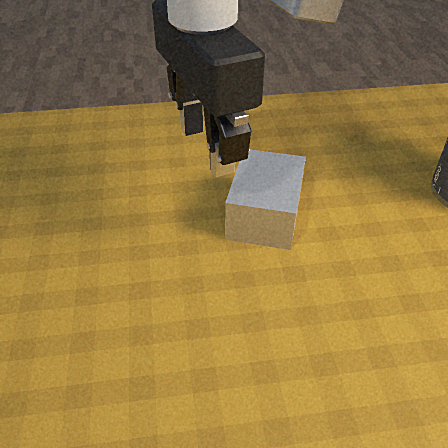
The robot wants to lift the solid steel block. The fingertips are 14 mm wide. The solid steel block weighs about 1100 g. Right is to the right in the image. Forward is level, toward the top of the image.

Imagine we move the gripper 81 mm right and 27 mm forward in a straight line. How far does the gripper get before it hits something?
All the way
